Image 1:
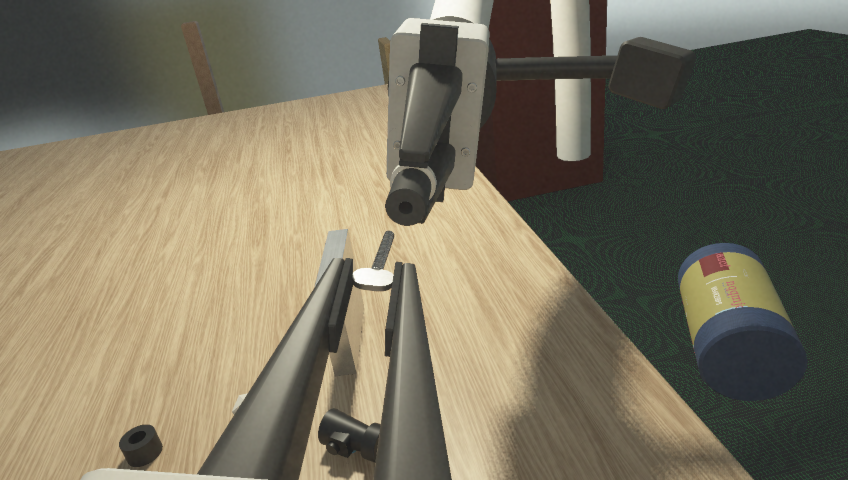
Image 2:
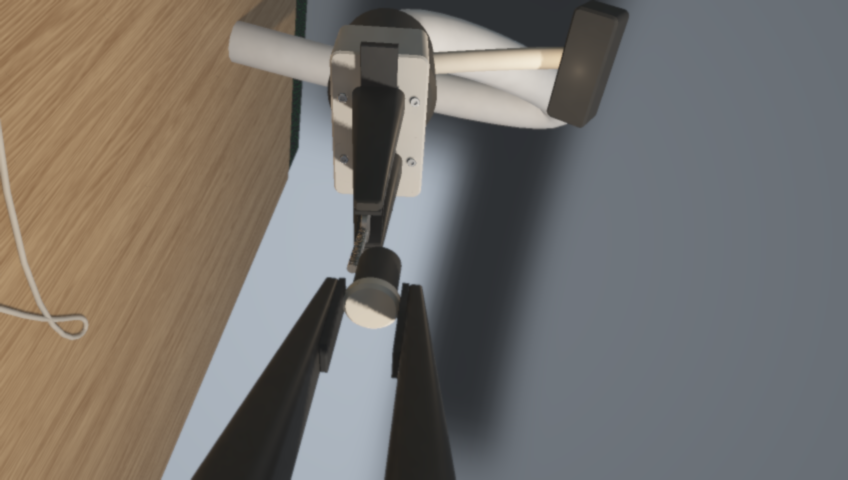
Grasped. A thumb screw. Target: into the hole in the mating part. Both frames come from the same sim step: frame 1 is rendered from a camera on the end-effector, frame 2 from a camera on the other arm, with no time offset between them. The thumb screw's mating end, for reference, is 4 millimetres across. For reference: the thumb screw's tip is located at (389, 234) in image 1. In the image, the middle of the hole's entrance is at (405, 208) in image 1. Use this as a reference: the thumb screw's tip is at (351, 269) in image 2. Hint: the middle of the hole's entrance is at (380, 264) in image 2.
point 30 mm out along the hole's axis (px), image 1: (392, 251)
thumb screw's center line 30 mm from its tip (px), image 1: (373, 279)
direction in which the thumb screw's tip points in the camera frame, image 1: [0.11, -0.48, 0.87]
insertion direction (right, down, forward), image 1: [0.10, -0.49, 0.86]
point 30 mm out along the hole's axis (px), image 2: (389, 219)
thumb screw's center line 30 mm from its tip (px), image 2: (365, 226)
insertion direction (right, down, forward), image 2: [-0.05, 0.53, -0.84]
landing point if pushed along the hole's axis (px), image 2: (350, 273)
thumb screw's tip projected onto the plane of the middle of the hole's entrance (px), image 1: (390, 231)
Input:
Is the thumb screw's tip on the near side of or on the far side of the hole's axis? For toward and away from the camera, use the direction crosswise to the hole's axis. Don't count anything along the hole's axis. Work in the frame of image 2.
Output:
far side
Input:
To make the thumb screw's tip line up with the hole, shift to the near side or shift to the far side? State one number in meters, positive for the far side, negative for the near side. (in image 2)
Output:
-0.007
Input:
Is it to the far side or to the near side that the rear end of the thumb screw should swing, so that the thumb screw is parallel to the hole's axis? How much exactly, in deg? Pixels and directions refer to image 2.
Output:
0 degrees
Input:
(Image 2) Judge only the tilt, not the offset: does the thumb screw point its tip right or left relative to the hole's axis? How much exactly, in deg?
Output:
left, 1 degree
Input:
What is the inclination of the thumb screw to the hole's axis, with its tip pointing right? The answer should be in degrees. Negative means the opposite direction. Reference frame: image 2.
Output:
-1
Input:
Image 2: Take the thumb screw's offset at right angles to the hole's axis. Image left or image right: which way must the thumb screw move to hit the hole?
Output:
Image right
